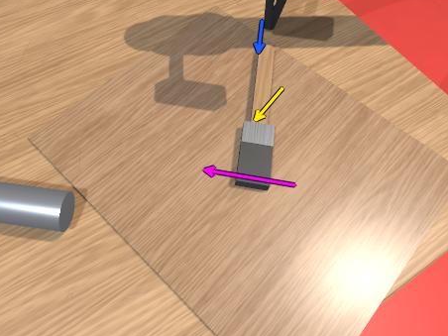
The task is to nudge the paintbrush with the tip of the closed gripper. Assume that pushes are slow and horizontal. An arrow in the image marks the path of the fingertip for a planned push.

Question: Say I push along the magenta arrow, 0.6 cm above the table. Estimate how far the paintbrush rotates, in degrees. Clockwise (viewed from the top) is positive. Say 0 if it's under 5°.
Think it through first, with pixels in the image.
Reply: The push goes from (294, 185) to (205, 170).
In the image, it goes mostly left.
The center of mass is at (259, 119).
The push's line passes below the center of mass.
Pushing left, below the center of mass, turns it clockwise.
Answer: 34
